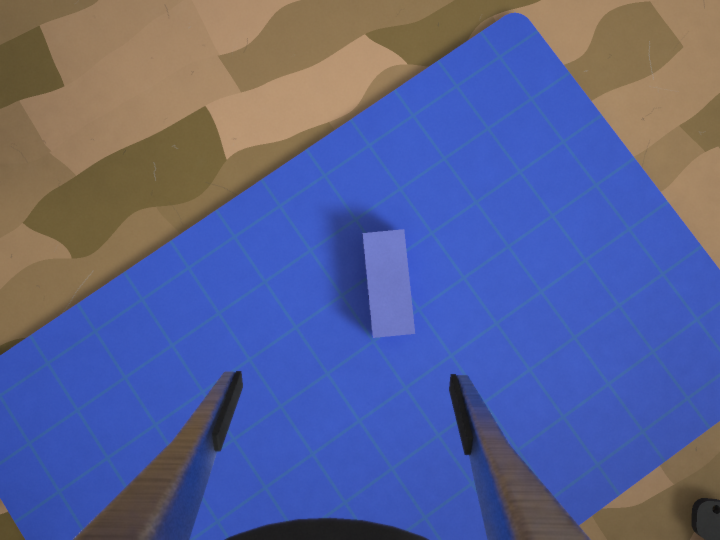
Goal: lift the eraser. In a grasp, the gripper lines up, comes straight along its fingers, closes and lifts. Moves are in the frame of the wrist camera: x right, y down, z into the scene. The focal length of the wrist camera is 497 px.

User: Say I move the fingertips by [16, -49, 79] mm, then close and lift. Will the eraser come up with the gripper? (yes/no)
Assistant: no

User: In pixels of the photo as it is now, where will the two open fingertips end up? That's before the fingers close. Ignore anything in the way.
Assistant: [315, 239] and [454, 241]

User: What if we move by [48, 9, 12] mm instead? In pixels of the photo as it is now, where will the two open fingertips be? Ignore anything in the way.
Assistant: [389, 398] and [582, 401]

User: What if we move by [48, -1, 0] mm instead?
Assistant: [392, 375] and [599, 378]

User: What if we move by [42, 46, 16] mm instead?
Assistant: [373, 498] and [561, 501]

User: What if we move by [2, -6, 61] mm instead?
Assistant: [280, 334] and [429, 336]

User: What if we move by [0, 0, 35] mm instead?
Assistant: [264, 358] and [433, 361]

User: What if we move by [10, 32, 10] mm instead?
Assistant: [278, 467] and [473, 470]

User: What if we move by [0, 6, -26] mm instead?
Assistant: [219, 423] and [467, 426]

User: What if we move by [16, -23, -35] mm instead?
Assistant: [273, 317] and [538, 321]
